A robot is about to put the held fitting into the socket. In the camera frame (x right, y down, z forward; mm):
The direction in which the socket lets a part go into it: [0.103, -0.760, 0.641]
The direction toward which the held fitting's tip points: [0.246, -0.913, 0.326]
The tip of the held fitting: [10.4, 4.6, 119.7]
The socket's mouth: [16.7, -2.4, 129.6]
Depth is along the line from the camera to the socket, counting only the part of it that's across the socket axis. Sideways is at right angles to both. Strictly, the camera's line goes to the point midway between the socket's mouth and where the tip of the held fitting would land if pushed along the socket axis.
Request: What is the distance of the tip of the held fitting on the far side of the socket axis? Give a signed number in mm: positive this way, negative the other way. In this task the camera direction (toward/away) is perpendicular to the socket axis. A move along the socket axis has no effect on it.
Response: -3.3
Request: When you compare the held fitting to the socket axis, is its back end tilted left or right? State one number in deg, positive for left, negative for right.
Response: 9.8
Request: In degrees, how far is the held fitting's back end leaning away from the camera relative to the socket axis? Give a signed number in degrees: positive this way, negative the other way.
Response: 19.6
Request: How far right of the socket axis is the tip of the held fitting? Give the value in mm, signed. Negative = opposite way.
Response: -4.9
